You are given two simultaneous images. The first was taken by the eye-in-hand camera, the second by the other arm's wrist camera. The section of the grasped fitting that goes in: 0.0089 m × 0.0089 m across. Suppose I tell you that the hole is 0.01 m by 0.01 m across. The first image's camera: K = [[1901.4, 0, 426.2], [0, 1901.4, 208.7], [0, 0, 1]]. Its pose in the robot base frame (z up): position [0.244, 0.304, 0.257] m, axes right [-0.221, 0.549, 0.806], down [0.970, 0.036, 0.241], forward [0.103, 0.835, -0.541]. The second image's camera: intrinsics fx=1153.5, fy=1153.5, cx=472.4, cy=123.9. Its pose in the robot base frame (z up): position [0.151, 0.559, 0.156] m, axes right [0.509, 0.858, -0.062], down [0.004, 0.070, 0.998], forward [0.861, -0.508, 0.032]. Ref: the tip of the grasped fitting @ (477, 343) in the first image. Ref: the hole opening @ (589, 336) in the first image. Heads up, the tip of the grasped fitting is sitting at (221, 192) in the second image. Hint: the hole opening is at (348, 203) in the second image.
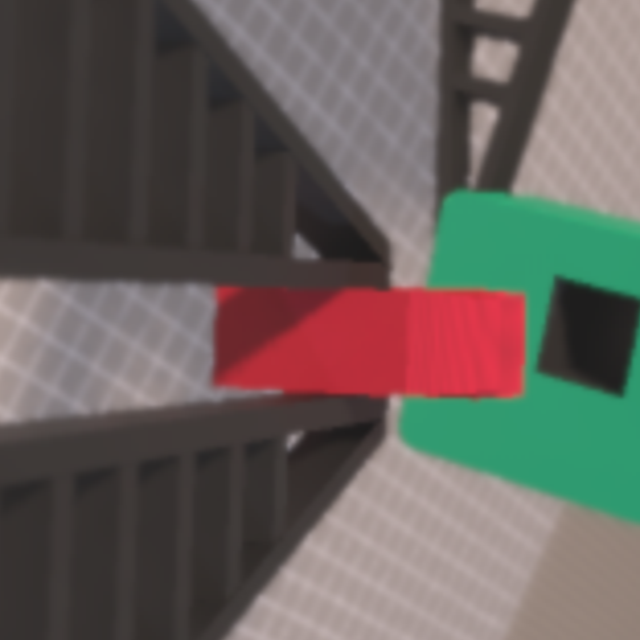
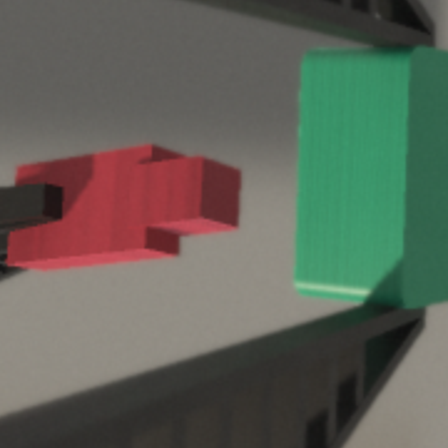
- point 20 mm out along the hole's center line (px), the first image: (491, 343)
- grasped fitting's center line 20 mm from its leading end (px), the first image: (394, 341)
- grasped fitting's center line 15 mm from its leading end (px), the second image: (138, 204)
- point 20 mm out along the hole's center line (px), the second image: (232, 196)
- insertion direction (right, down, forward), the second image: [0.86, 0.02, -0.51]
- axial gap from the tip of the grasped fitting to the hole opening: 22 mm
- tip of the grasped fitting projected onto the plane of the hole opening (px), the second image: (348, 201)
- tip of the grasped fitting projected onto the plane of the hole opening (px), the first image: (586, 335)
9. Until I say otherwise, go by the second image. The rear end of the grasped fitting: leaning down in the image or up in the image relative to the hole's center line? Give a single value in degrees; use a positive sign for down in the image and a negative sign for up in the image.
+9.2
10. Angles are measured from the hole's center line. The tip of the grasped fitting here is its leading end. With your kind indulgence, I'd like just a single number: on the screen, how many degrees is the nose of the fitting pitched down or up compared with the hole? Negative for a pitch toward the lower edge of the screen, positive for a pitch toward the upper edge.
+9.2°
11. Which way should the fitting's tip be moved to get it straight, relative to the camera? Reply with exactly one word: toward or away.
toward
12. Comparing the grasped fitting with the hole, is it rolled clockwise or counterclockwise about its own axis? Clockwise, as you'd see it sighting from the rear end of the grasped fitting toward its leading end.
counterclockwise
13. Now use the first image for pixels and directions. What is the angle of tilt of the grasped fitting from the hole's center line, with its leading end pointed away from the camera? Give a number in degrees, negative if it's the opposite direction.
+10.0
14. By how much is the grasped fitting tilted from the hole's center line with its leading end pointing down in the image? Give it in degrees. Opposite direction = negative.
+1.8
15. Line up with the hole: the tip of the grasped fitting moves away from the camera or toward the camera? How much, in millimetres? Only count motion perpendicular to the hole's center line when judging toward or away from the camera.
0 mm
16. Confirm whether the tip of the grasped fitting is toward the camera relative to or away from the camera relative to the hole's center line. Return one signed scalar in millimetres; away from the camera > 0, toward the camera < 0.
0
